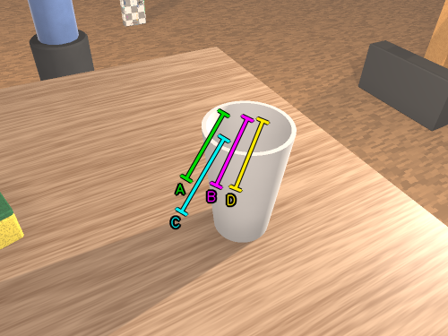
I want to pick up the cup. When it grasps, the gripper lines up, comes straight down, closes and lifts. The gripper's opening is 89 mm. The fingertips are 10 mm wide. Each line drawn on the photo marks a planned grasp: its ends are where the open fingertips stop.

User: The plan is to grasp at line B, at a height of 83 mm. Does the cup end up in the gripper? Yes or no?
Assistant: Yes
